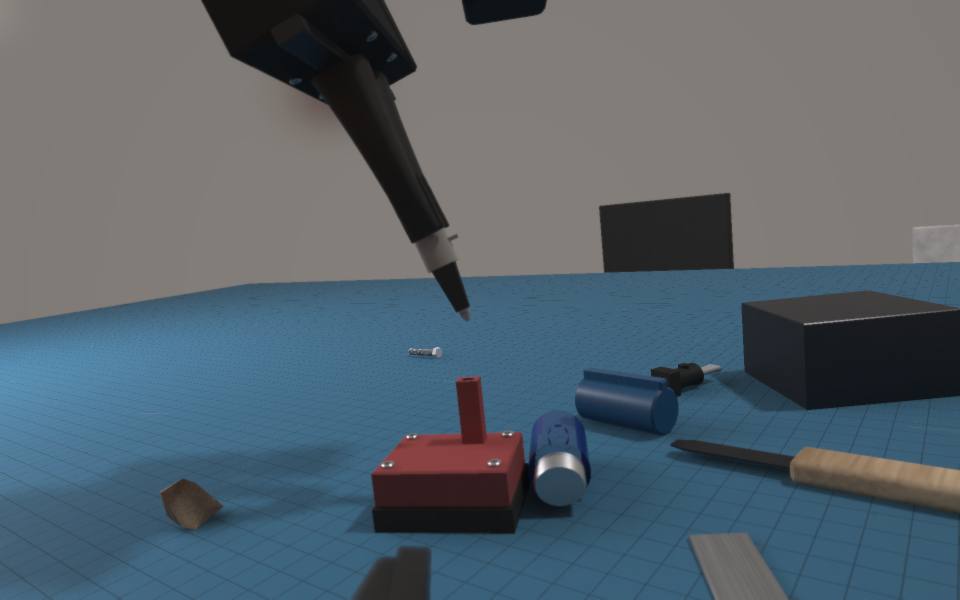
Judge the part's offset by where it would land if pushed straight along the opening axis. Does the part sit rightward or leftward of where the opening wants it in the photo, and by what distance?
Rightward, 2.8 mm

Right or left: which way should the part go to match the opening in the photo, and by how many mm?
Left, 2.8 mm

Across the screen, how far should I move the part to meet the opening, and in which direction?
2.8 mm to the left

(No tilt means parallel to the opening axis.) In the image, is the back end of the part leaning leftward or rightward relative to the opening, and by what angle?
Leftward, 19°

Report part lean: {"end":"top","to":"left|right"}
{"end":"top","to":"left"}

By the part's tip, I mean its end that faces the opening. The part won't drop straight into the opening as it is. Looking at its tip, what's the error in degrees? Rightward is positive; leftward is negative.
+19°

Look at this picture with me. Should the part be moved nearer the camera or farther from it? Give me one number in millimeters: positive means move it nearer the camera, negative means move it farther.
-2.7 mm

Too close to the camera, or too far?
Too close.

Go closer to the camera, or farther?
Farther.

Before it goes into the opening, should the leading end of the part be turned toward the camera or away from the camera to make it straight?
away
